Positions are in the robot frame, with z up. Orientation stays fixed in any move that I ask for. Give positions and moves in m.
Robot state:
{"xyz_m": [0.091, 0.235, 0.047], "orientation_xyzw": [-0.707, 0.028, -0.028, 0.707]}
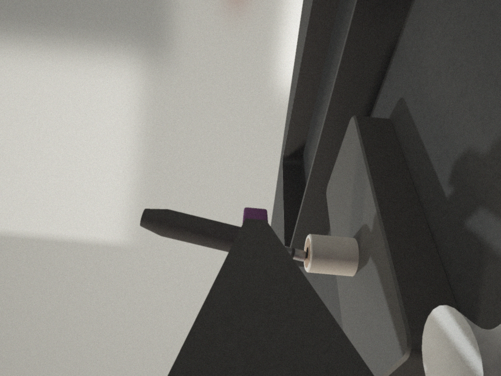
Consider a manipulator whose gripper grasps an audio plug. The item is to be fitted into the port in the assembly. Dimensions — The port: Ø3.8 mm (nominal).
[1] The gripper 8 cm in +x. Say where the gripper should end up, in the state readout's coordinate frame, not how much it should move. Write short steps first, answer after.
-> Now at [0.091, 0.235, 0.047]
Move by [0.080, 0.000, 0.000]
x: 0.091 + 0.080 = 0.171
y: 0.235 + 0.000 = 0.235
z: 0.047 + 0.000 = 0.047
Answer: [0.171, 0.235, 0.047]
